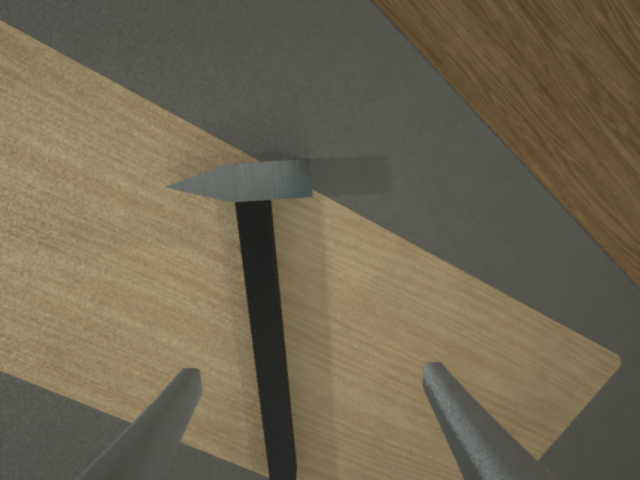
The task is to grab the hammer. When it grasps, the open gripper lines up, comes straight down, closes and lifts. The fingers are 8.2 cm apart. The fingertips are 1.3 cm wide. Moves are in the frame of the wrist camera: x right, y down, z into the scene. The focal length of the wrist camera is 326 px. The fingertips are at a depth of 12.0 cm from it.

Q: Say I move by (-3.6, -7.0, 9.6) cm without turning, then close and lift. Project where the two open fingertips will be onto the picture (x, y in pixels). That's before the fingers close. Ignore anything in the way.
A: (199, 212) and (323, 209)

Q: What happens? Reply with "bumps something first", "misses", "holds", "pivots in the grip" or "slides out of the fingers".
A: holds
